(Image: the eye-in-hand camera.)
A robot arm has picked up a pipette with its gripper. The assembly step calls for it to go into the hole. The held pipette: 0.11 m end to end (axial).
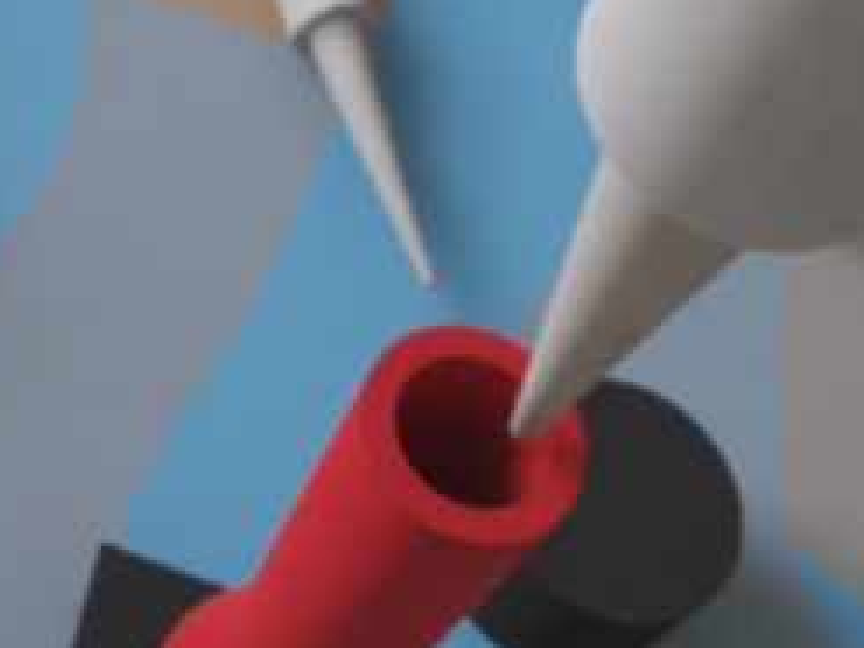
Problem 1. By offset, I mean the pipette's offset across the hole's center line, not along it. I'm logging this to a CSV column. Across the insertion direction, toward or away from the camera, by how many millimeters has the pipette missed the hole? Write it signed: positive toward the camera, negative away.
-2.9

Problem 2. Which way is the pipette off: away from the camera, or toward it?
away

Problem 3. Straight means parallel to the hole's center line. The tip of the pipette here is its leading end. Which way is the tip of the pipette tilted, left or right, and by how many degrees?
Right, 2.3 degrees

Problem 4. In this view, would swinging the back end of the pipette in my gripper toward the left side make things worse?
Yes

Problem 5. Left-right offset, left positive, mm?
-2.9 mm

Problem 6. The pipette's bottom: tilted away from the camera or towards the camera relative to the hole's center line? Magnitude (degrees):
12.2° away

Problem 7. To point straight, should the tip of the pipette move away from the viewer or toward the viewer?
toward
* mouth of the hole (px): (474, 430)
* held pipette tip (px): (524, 428)
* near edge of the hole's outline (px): (429, 487)
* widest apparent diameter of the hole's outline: 171 px
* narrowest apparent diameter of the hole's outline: 140 px
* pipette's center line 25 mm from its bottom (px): (598, 314)
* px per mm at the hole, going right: 13.2

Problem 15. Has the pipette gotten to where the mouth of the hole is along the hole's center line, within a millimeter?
yes
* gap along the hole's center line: 0.4 mm
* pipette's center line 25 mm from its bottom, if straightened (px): (653, 270)
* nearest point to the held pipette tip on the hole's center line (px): (475, 428)
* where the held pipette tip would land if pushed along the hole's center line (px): (522, 430)
